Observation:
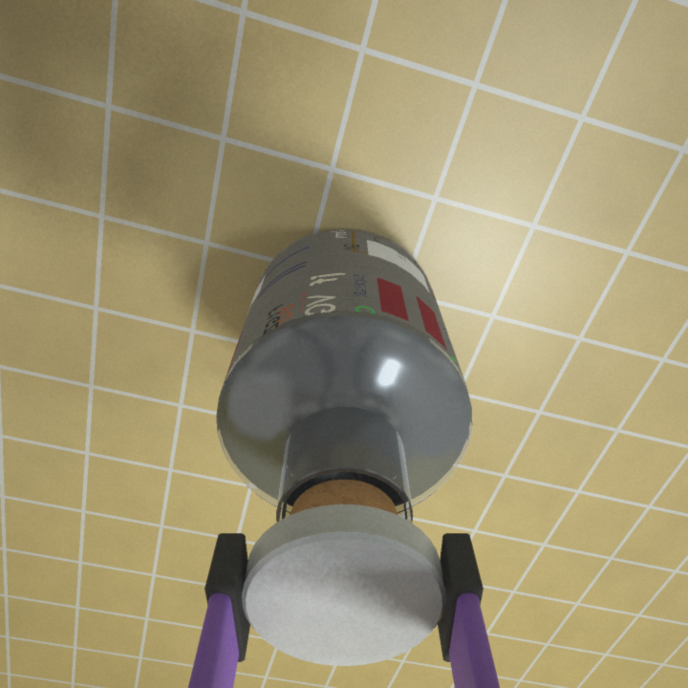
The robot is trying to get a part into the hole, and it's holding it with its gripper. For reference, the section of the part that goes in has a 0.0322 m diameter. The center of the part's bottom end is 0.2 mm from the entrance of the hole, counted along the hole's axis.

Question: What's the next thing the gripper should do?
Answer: It's lined up and straight, so push it straight in.
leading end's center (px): (344, 519)
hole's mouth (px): (344, 519)
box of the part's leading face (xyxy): [290, 479, 397, 556]
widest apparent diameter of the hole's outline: 125 px
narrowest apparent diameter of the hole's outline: 90 px
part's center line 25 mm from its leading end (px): (344, 606)
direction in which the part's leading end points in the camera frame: [0.00, -0.49, 0.87]
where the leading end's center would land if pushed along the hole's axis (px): (344, 519)
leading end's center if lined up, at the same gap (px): (344, 520)
